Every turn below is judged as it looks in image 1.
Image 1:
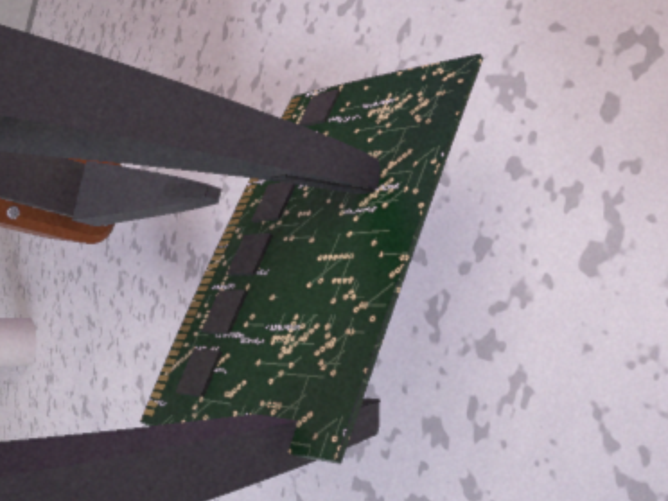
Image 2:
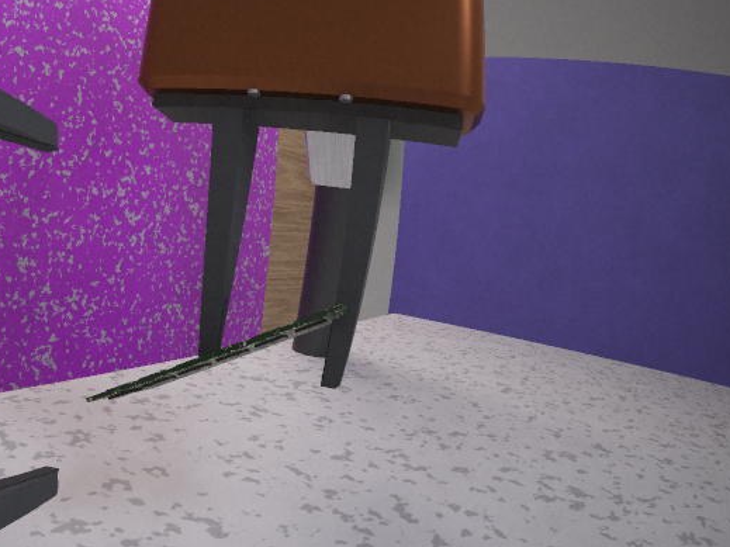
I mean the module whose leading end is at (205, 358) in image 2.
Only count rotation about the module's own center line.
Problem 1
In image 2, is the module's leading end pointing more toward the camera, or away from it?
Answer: Toward
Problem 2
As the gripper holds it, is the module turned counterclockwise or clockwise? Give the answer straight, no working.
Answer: Clockwise
